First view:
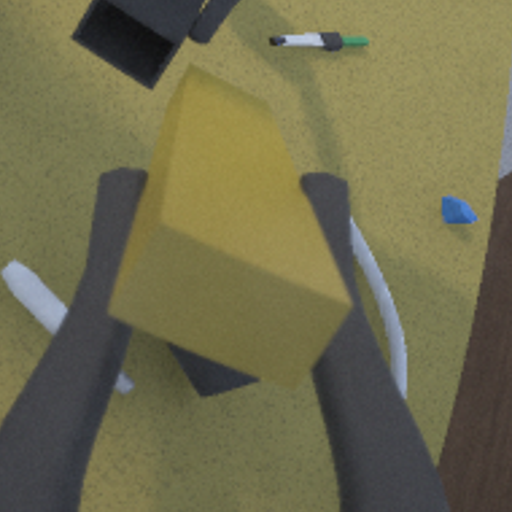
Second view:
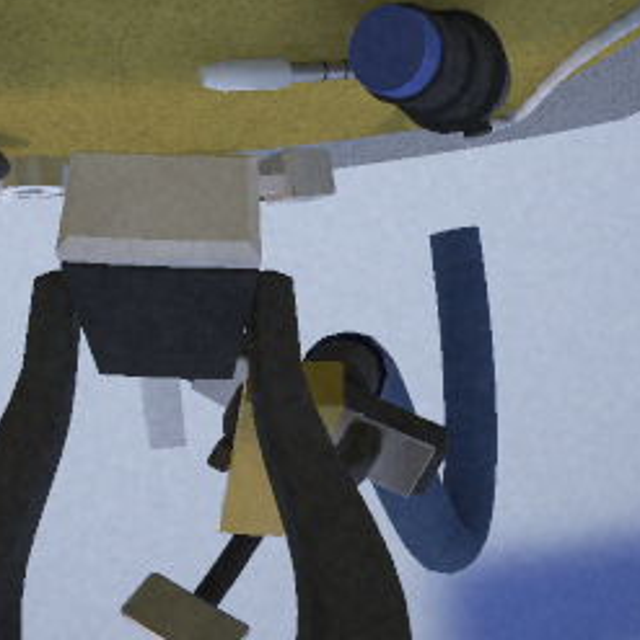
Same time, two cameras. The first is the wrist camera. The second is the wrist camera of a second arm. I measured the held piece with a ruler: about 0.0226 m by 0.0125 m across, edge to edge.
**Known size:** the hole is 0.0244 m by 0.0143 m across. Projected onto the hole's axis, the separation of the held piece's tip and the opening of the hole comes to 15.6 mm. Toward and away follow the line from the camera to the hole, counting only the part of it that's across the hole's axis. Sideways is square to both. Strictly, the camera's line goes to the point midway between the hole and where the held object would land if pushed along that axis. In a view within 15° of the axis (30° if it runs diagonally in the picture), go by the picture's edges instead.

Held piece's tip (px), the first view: (217, 104)
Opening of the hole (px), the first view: (125, 40)
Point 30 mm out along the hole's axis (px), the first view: (95, 77)
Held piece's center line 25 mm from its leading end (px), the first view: (218, 126)
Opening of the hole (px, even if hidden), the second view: (167, 340)
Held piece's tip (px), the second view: (295, 382)
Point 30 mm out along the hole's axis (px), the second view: (169, 378)
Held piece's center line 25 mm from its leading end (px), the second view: (282, 426)
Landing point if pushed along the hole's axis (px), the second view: (306, 362)
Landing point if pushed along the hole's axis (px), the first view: (223, 82)
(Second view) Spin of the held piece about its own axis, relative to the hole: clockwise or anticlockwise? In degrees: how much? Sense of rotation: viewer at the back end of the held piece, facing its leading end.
Anticlockwise, 4.8°
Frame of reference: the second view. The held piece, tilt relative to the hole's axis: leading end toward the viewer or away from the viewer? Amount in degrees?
Away, 12.7°
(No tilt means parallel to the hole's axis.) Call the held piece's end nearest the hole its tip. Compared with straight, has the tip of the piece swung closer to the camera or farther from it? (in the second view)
farther
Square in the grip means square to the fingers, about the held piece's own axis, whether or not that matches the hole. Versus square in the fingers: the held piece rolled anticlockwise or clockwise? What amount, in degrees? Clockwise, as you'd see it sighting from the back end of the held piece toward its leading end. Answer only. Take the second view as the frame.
Clockwise, 26.5°
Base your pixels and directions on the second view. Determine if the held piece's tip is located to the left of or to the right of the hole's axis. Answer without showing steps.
Right
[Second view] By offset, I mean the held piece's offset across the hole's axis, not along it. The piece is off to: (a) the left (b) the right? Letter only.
b
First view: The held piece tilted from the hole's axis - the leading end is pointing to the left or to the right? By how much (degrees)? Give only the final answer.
Left, 1.4°
